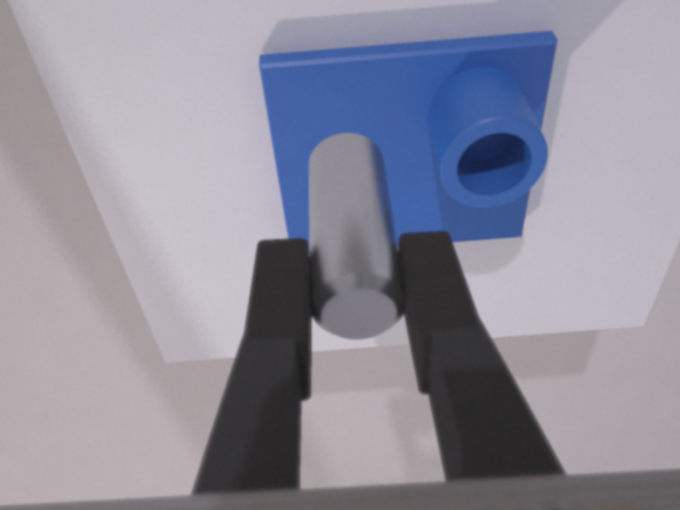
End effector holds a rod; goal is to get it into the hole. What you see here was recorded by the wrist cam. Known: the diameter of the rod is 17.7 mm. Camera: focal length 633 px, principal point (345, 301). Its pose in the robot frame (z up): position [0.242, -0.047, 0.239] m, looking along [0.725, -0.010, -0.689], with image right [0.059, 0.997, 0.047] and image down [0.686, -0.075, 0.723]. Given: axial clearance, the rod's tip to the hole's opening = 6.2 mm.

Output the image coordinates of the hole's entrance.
(494, 165)
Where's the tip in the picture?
(346, 161)
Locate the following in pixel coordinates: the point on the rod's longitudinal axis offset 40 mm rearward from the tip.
(356, 281)
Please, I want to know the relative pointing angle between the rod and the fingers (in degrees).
11°
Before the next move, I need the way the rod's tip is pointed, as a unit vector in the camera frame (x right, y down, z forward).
[-0.05, -0.72, 0.69]
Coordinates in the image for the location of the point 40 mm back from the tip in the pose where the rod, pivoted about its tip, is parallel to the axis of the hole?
(356, 281)
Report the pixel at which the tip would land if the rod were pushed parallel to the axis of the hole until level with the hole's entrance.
(344, 147)
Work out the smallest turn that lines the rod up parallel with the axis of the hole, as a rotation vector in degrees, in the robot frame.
[0, 0, 0]
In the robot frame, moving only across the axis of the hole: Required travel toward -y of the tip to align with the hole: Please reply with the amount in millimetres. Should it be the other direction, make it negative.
-37
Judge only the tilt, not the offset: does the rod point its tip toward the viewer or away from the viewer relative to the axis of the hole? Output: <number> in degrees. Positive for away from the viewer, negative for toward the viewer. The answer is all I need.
0
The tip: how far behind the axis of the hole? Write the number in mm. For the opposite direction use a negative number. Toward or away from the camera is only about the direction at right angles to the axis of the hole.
-16
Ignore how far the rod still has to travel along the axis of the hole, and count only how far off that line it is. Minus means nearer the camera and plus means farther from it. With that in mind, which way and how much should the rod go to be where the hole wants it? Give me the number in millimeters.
+16 mm
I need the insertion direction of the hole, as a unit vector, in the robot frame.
[0.00, 0.00, -1.00]
